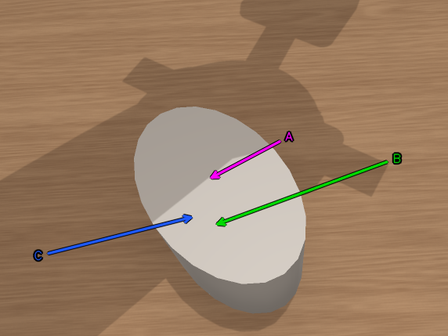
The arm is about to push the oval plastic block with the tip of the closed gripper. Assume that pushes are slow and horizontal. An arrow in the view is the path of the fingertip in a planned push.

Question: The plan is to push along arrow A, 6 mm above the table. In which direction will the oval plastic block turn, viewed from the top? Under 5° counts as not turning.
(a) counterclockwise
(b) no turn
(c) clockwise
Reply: a
